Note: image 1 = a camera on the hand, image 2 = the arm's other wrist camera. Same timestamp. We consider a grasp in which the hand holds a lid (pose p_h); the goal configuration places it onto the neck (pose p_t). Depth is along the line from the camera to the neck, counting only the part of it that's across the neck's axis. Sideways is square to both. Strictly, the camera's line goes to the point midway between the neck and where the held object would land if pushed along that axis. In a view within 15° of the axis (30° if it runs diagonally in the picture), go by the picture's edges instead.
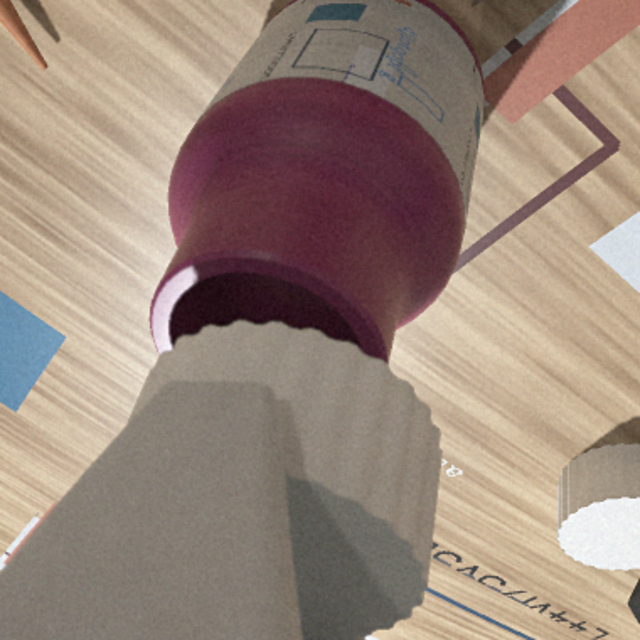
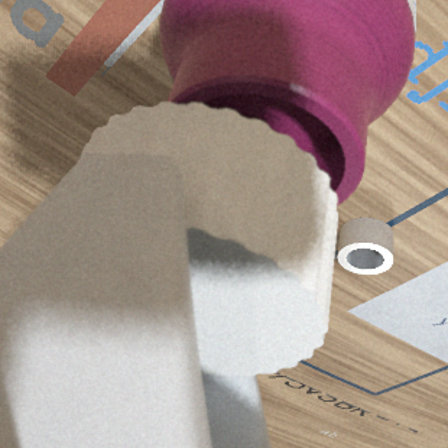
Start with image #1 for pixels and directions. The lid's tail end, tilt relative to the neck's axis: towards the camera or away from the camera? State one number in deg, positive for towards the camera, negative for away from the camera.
0.0

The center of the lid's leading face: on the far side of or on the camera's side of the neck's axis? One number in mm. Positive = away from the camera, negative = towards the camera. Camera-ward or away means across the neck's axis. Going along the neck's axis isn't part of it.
0.6

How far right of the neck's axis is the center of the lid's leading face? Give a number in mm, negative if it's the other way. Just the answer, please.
7.2

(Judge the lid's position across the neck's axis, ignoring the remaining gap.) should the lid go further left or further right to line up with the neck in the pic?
further left
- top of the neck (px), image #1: [264, 352]
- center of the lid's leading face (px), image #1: [290, 435]
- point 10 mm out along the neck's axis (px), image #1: [247, 402]
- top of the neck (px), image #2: [259, 159]
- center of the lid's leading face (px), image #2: [206, 200]
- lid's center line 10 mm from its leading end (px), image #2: [194, 250]
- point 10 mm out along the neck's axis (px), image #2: [249, 202]
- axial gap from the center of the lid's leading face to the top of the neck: 12.7 mm
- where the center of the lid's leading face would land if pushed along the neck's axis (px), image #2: [221, 144]
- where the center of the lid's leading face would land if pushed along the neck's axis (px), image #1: [308, 370]
